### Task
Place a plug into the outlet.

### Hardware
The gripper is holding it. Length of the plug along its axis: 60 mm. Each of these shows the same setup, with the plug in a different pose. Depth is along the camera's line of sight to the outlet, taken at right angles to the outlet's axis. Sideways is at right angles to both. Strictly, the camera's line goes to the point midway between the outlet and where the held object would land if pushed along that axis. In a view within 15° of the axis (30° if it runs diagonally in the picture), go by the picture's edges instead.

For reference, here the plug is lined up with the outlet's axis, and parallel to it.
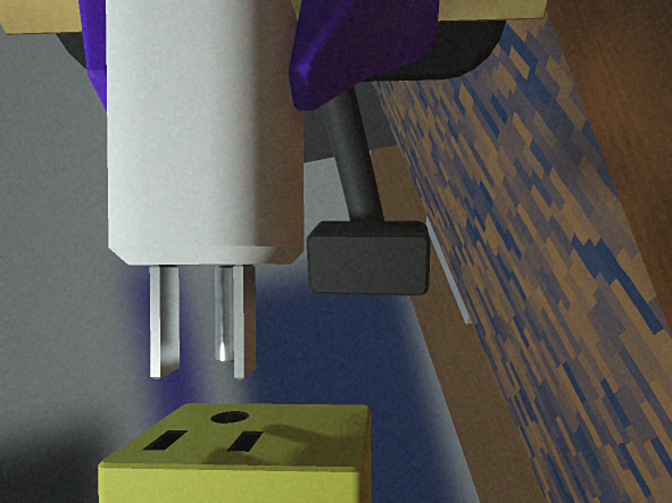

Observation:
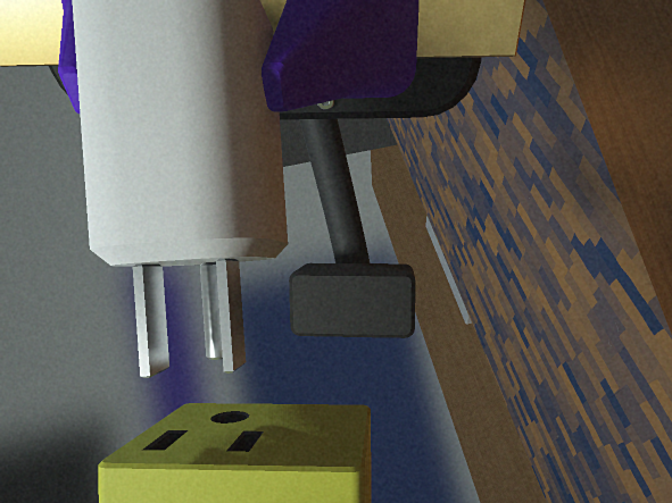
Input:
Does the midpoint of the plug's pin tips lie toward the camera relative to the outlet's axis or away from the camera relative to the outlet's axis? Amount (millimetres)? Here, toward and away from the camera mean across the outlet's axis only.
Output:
away, 0.6 mm
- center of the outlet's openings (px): [218, 428]

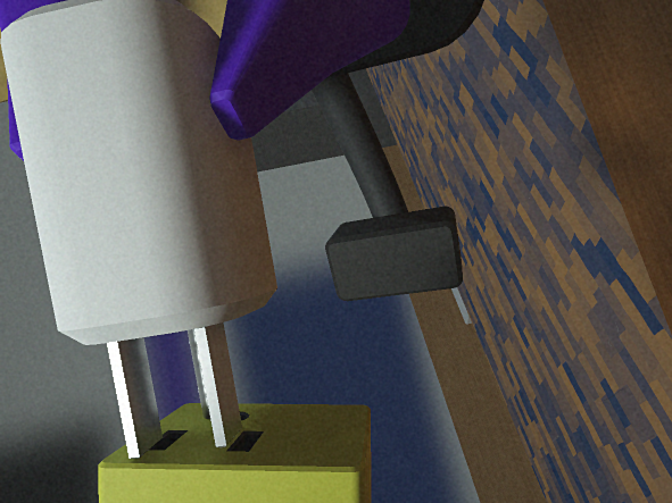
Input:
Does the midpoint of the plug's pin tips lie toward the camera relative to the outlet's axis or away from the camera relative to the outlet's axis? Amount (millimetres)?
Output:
toward, 4.6 mm
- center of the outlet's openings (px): [218, 428]

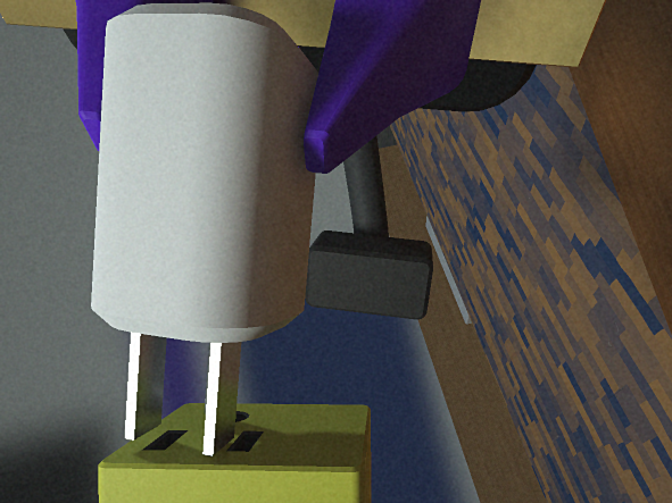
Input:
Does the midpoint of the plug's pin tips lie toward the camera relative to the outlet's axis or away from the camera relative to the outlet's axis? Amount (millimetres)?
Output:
toward, 1.9 mm
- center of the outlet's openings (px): [218, 428]

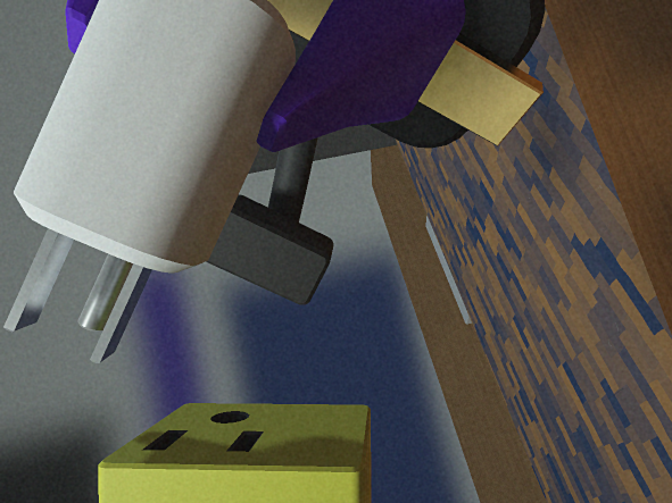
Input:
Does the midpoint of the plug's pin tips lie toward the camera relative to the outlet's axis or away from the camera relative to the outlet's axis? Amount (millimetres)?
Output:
away, 10.9 mm
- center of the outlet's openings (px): [218, 428]

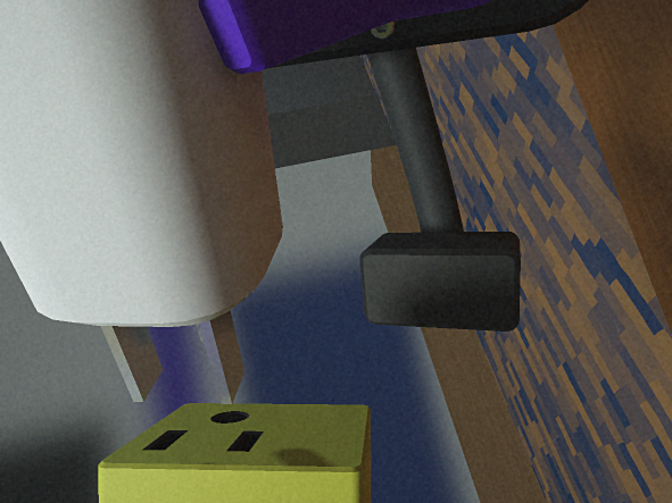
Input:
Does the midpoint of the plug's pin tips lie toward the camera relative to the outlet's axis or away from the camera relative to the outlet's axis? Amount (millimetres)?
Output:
toward, 4.8 mm
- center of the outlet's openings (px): [218, 428]

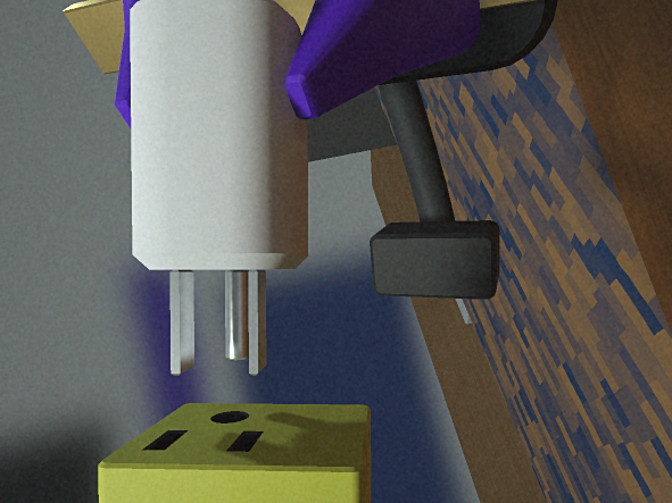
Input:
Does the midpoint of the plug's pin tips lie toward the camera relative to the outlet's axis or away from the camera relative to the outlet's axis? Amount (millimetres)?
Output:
away, 5.6 mm
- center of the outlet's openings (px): [218, 428]

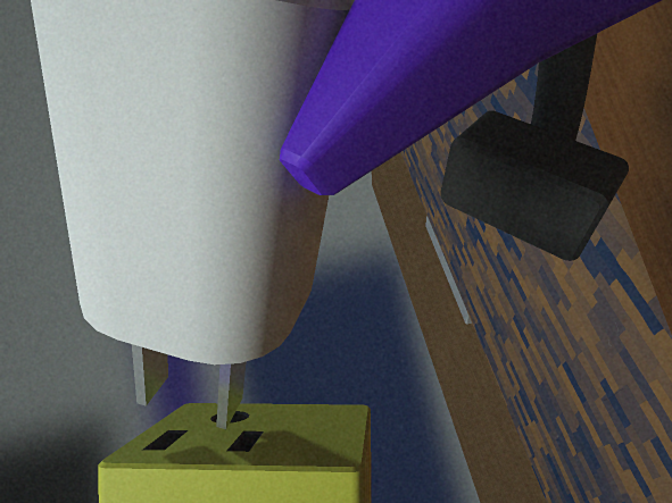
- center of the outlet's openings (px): [218, 428]
